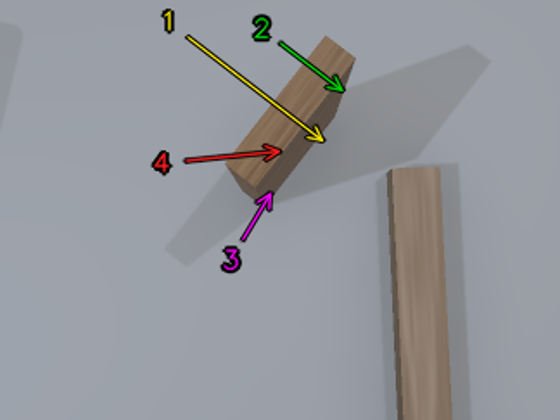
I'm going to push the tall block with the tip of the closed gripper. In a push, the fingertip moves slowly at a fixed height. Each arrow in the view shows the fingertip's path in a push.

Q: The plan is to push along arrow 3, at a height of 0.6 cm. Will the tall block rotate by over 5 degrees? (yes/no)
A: no
